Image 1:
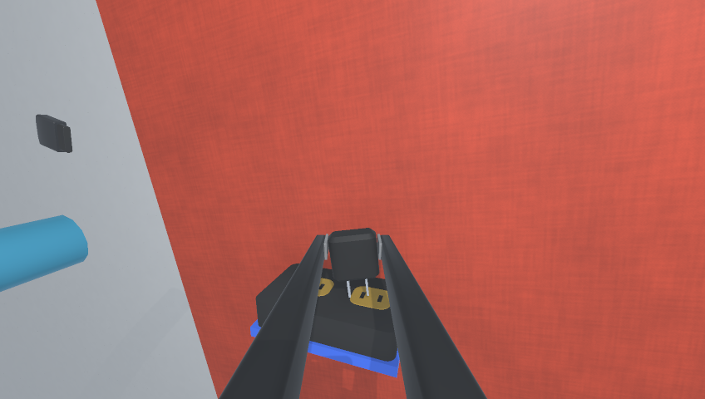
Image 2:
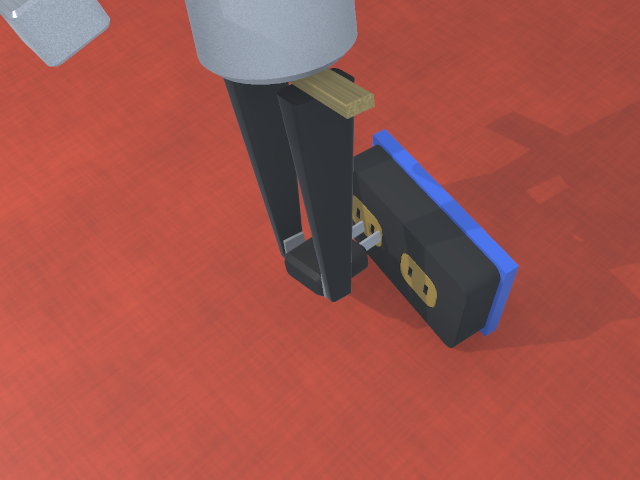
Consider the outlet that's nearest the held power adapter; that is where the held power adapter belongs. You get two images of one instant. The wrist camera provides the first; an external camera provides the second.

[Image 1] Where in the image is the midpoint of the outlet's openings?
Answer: (371, 296)

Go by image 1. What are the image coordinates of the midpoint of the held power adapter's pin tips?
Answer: (358, 294)

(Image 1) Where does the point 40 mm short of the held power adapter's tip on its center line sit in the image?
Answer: (352, 243)

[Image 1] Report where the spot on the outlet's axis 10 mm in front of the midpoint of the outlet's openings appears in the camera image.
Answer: (371, 284)

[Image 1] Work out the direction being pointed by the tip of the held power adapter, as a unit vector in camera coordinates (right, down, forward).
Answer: [0.11, 0.95, 0.29]

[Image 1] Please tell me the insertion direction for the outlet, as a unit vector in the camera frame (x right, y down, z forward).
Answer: [-0.02, 0.96, 0.27]

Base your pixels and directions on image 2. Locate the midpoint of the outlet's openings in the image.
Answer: (365, 221)

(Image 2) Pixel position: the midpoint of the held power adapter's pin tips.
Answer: (371, 230)

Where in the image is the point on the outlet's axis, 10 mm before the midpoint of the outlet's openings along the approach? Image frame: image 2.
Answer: (349, 229)

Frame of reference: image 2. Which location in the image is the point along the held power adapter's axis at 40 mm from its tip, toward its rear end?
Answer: (313, 269)

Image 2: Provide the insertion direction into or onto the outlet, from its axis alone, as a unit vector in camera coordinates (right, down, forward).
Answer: [0.83, -0.46, 0.32]

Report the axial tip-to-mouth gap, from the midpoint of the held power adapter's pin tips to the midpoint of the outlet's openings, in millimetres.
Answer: 2 mm

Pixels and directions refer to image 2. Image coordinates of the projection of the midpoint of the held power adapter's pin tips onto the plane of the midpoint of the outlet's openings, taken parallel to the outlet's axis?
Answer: (375, 228)

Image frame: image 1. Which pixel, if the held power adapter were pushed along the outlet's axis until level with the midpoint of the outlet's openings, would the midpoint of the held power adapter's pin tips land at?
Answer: (358, 296)

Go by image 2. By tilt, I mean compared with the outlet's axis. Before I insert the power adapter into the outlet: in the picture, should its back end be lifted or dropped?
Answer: Lifted

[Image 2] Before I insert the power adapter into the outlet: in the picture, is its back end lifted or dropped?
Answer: Dropped

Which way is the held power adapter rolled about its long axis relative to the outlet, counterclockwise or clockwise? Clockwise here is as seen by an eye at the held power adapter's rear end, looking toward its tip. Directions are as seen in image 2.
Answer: counterclockwise

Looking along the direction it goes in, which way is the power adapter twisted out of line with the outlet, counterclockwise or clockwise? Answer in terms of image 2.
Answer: It's twisted 17° counterclockwise out of line.

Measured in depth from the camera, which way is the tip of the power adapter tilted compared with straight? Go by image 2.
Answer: Away from the camera

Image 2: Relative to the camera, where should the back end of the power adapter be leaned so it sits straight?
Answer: Away from the camera

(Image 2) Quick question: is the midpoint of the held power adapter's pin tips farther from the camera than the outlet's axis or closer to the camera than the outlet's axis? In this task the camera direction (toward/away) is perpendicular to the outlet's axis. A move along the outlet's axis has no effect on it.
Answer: closer

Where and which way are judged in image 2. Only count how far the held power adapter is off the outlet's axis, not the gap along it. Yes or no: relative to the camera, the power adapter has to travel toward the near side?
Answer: No
